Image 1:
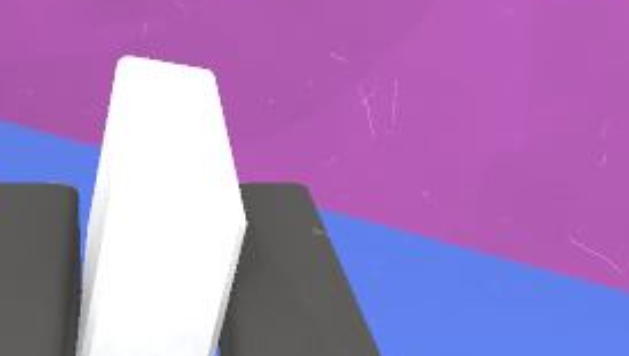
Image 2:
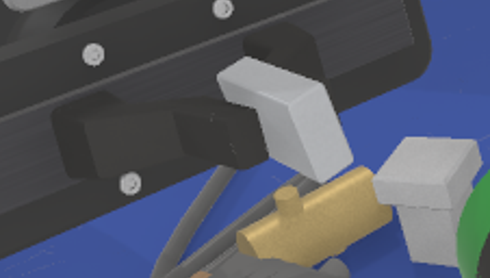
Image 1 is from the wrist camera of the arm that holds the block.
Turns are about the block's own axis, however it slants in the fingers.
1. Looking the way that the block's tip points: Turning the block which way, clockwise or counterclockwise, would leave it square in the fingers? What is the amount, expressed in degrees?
counterclockwise, 10°

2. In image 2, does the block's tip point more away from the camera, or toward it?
toward

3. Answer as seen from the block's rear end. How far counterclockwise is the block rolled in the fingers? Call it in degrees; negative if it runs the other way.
-10
